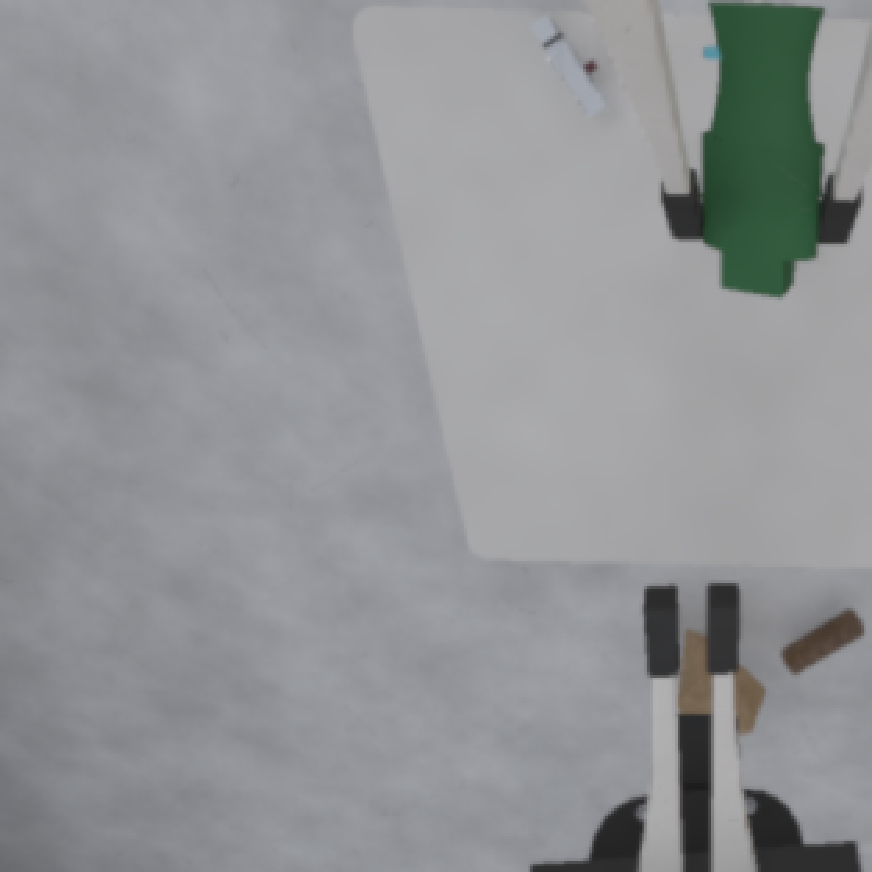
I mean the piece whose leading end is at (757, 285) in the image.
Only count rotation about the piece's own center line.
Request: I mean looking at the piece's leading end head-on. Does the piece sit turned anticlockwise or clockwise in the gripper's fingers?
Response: anticlockwise
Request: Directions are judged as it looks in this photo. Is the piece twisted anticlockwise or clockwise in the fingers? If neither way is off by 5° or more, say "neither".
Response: clockwise
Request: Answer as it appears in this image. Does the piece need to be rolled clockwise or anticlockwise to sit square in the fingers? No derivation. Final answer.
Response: anticlockwise
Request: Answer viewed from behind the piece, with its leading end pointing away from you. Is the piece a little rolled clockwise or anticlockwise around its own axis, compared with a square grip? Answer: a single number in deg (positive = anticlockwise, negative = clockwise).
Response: -19
